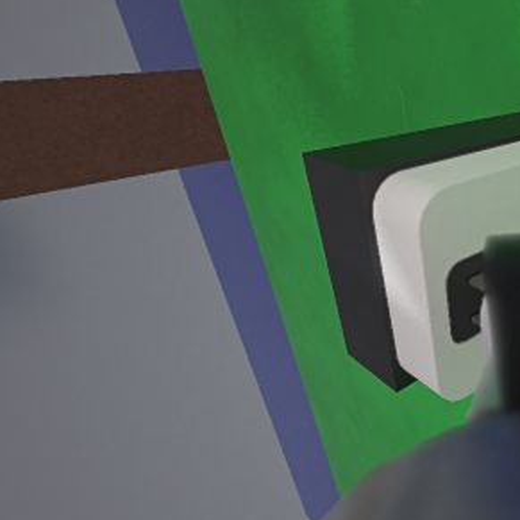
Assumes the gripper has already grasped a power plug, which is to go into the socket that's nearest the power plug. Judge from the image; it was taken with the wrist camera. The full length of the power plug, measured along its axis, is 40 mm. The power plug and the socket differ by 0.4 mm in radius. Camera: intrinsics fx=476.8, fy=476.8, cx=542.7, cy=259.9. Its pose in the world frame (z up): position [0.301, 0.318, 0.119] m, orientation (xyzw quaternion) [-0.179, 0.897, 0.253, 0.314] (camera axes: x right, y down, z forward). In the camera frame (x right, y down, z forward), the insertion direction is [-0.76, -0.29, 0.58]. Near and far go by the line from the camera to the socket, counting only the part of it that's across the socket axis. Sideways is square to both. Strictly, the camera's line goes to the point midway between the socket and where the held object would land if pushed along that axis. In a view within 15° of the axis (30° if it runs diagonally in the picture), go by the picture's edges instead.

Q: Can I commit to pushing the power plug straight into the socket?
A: Yes. It's lined up and straight, so guide it straight in.

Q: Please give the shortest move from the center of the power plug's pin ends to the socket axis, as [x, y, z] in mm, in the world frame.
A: [0.0, 0.0, -0.2]

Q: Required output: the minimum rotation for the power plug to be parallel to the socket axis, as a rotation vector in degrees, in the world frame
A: [0, 0, 0]

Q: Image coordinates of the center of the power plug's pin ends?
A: (477, 296)

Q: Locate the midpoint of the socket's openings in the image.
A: (477, 295)

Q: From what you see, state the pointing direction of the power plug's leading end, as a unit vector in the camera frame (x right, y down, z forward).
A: [-0.76, -0.29, 0.58]

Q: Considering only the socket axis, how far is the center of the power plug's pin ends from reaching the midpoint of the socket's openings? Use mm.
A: 0 mm

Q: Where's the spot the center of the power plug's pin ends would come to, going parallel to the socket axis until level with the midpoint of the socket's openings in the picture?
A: (477, 296)
